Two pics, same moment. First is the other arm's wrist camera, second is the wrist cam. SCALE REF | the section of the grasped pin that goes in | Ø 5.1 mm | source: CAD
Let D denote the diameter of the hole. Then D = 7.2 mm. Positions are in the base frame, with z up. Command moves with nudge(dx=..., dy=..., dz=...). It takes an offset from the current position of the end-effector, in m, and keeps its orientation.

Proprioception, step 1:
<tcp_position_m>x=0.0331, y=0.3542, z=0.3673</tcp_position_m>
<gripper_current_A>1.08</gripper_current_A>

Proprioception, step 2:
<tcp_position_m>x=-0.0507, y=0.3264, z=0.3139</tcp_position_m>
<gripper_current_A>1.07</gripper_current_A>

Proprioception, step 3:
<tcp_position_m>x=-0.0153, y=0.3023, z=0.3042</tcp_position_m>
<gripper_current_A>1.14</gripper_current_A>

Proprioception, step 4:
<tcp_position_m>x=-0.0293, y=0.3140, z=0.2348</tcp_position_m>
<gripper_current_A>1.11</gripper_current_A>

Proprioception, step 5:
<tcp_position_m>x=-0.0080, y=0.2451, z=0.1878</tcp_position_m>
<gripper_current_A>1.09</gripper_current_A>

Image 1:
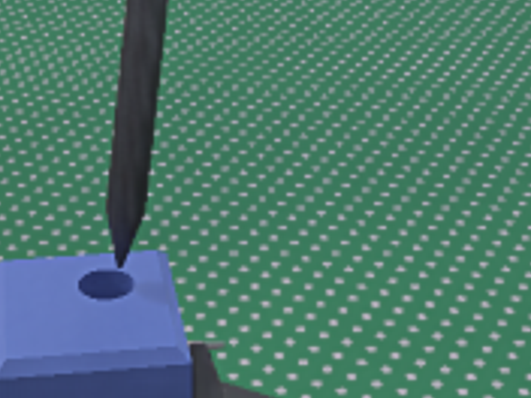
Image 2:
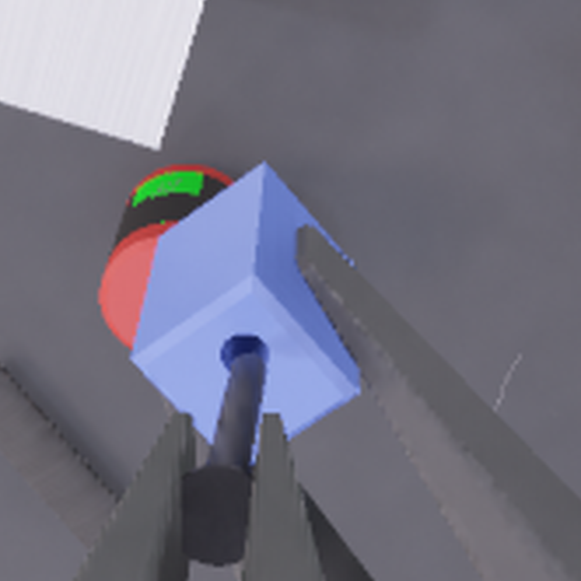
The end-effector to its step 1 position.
nudge(dx=0.0411, dy=0.1091, dz=0.1795)
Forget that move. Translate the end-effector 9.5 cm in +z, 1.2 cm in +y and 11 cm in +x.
nudge(dx=0.1100, dy=0.0120, dz=0.0950)
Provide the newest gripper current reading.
1.09 A
